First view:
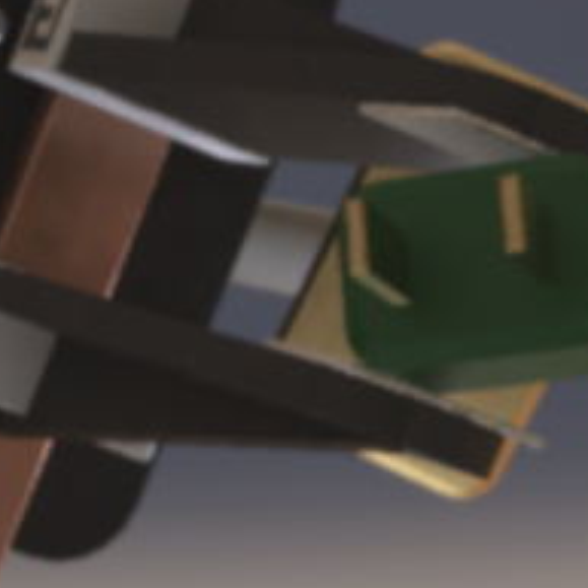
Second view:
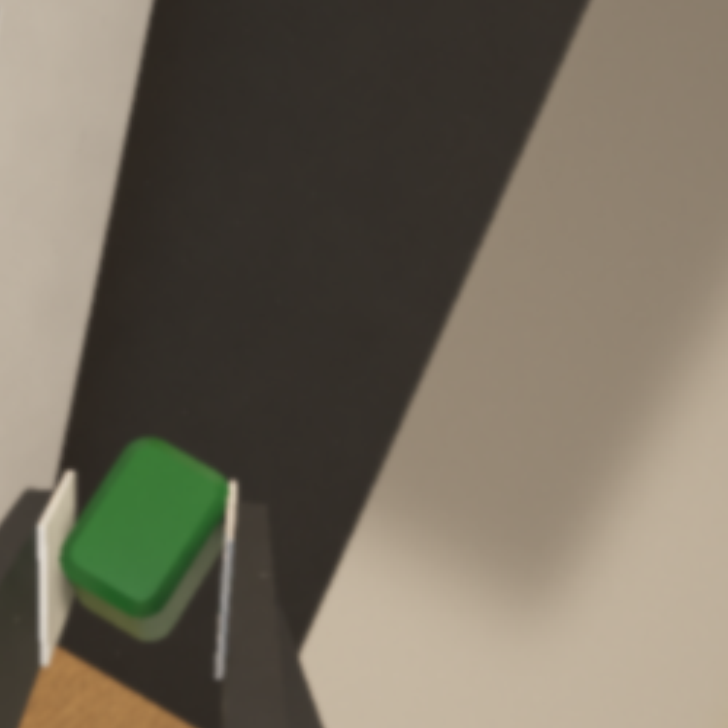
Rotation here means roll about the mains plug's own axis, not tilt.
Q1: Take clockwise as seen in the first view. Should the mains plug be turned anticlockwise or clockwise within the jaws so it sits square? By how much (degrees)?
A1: 27 degrees clockwise
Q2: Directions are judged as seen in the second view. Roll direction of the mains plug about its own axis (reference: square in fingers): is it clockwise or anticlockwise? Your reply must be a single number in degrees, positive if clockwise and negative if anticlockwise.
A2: 27
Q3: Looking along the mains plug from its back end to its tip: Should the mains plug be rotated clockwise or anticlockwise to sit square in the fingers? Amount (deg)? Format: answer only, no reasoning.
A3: 27 degrees anticlockwise
